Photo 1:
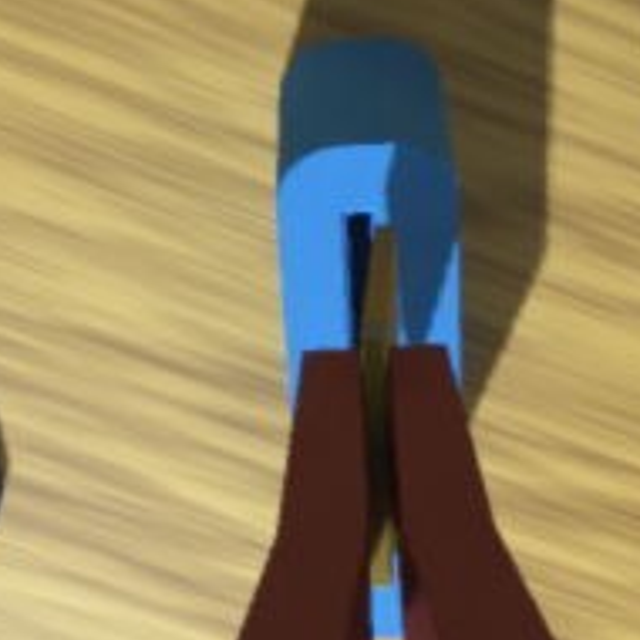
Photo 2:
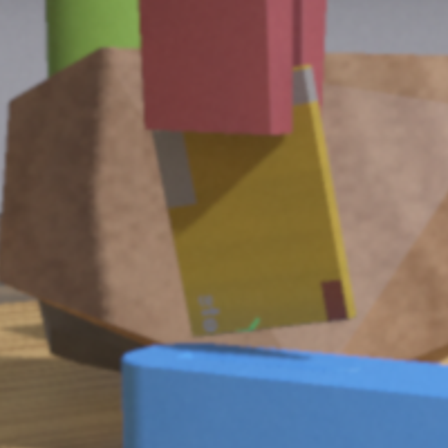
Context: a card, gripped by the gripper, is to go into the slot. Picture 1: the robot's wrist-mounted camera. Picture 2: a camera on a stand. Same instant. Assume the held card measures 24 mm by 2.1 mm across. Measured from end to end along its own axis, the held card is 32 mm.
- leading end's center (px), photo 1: (388, 335)
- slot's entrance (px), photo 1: (363, 320)
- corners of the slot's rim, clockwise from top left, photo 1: (346, 216), (371, 215), (378, 417), (356, 418)
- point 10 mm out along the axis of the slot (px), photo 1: (366, 371)
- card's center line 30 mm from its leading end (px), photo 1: (377, 458)
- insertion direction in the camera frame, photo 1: [0.00, -0.60, 0.80]
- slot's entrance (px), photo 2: (266, 362)
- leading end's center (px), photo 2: (272, 327)
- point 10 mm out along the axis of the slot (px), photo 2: (266, 285)
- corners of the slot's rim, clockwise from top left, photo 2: (182, 356), (192, 353), (354, 369), (345, 372)
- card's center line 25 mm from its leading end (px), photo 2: (236, 136)
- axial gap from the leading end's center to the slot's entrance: 0.42 cm
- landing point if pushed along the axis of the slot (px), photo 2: (272, 359)
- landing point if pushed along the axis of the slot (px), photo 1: (387, 315)
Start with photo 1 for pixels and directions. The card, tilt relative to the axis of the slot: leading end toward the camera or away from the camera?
away
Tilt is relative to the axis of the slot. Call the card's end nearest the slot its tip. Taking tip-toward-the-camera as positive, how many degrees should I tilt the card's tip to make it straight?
10 degrees
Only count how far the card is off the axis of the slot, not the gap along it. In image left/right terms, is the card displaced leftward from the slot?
No
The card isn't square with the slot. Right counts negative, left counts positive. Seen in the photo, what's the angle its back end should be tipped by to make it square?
-4°
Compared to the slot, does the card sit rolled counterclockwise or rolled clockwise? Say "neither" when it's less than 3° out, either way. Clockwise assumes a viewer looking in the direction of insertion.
neither
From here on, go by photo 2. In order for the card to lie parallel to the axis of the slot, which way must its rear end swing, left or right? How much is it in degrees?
right, 11°
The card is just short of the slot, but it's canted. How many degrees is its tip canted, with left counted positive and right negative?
-11°
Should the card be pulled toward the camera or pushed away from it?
pulled
